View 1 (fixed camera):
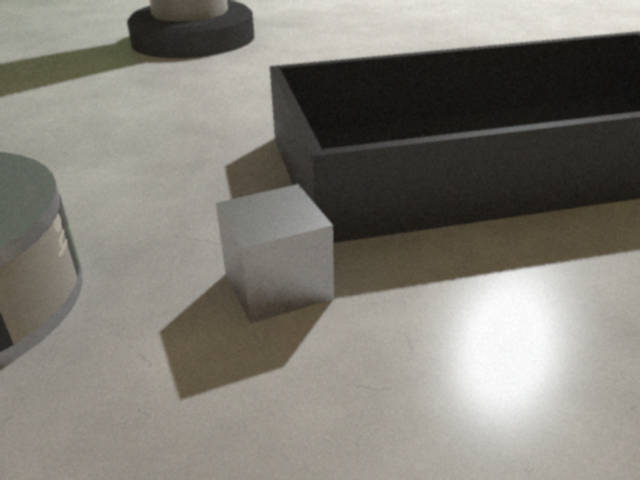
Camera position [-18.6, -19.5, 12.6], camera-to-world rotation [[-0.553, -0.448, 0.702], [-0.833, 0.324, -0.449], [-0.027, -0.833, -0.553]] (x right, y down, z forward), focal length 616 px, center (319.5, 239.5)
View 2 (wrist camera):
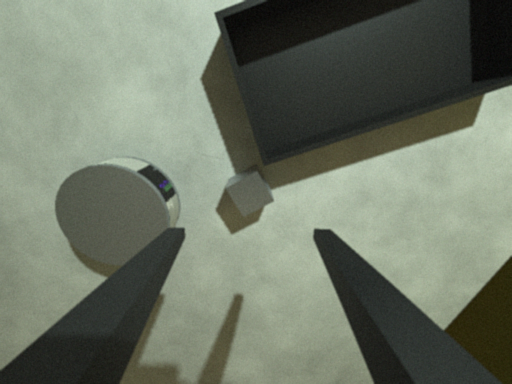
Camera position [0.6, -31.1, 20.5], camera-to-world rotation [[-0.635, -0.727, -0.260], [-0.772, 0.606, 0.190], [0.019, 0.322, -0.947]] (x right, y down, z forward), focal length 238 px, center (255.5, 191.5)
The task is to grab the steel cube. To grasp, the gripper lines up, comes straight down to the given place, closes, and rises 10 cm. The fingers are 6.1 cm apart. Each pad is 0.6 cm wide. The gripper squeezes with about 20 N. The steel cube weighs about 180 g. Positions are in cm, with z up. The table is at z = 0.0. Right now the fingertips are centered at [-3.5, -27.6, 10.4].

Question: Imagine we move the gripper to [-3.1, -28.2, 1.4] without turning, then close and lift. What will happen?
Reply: It slips out as the fingers close.
